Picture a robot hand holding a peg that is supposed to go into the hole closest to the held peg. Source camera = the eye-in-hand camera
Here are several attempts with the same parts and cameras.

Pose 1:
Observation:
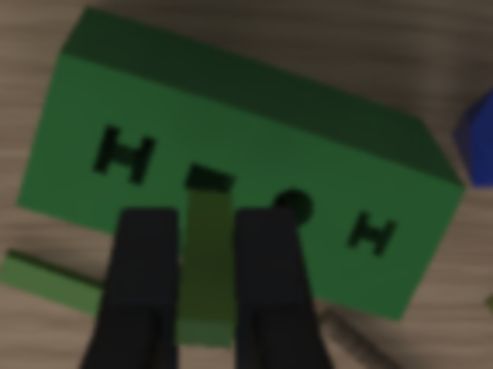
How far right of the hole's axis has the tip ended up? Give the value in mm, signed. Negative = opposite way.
0.0

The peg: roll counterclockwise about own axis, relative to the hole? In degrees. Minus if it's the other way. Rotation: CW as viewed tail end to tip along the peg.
+14

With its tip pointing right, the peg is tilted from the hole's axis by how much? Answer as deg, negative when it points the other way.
+1

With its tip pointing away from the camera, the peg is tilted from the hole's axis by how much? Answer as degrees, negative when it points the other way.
+1

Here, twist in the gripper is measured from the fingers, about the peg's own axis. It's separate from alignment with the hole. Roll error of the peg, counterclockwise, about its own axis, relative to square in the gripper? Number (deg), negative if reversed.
-5

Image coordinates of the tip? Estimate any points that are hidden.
(209, 202)

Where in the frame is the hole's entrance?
(209, 182)

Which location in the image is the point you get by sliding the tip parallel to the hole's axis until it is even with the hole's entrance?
(209, 182)

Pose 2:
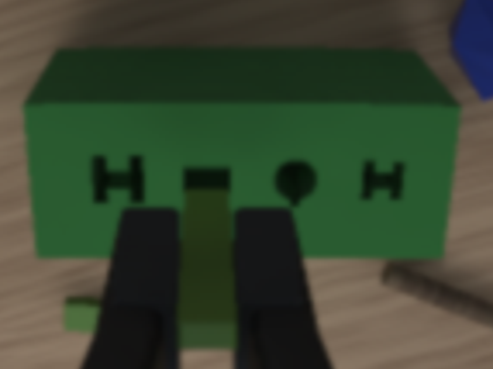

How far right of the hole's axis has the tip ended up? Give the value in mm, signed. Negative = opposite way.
0.0

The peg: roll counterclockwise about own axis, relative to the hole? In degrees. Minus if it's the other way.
0

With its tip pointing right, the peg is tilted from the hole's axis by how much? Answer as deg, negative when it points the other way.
0

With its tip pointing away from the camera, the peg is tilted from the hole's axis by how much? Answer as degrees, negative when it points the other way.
0

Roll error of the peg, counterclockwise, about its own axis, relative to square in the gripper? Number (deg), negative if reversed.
0

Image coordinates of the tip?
(206, 200)

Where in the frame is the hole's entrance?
(206, 180)

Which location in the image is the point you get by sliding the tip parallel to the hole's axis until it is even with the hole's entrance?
(206, 180)

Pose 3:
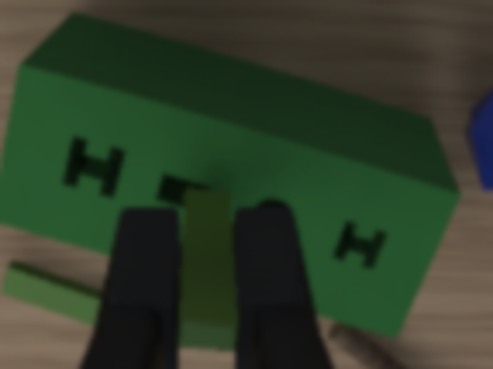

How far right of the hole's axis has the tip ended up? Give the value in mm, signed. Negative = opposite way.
+4.8

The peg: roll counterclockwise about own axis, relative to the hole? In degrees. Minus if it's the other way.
+10

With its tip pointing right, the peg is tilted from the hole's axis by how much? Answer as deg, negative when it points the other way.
-5

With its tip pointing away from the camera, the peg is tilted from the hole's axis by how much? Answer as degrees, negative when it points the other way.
+2

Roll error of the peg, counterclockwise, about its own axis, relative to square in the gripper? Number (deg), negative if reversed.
-6

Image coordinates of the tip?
(206, 200)

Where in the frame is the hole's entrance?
(183, 193)

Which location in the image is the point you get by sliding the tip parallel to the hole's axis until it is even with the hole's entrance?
(207, 199)

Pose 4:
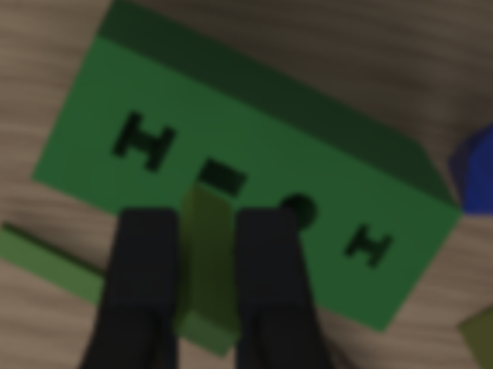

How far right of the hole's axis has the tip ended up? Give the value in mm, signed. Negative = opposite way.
-3.3

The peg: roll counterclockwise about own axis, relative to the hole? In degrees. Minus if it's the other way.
-5

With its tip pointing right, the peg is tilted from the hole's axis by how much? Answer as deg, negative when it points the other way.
0

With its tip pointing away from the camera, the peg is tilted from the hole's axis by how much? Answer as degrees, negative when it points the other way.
0

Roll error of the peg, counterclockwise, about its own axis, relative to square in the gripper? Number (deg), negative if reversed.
-32

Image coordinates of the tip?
(206, 201)

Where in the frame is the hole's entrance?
(222, 177)

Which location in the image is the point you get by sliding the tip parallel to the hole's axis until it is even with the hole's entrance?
(206, 169)

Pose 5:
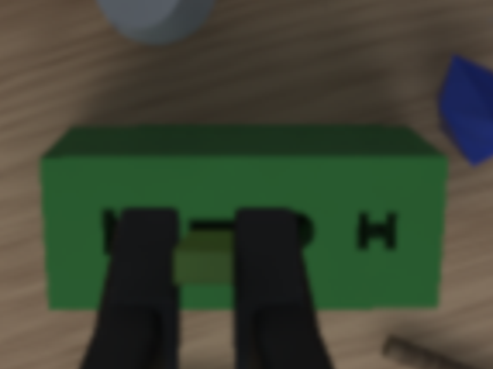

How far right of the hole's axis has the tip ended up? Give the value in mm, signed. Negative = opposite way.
0.0

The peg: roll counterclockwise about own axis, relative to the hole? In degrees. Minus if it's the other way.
0

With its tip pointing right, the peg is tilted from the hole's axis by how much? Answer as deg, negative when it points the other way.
+1

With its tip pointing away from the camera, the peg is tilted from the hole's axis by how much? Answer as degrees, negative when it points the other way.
+12

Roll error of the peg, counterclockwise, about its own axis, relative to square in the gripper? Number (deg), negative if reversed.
0

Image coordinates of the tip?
(210, 242)

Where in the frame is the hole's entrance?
(210, 231)

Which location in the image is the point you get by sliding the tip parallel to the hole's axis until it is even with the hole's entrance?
(211, 218)

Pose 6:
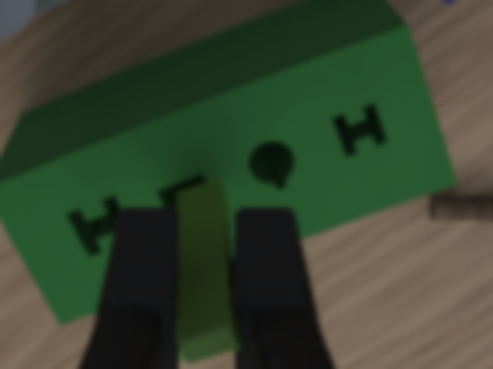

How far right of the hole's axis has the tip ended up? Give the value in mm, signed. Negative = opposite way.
+3.5

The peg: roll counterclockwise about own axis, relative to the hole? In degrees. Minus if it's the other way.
-2

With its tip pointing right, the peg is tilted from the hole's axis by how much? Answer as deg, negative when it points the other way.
-1

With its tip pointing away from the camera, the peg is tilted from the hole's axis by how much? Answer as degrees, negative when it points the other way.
-2

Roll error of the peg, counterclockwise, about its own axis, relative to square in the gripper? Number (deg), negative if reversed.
+21

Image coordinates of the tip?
(202, 194)

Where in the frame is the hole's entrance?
(185, 195)

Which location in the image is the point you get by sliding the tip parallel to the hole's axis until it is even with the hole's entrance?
(202, 189)

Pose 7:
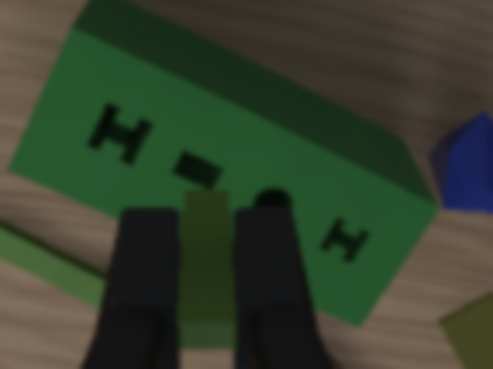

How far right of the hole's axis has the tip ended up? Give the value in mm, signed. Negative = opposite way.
+1.9

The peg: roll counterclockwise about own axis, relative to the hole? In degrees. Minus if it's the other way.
+27

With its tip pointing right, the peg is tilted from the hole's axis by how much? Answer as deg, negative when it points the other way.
0

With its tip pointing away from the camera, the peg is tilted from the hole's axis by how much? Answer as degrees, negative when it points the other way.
0

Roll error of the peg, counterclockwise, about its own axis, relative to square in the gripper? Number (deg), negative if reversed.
0

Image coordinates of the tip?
(206, 200)

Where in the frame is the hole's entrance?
(197, 170)

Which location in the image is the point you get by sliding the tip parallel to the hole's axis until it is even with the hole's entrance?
(206, 167)
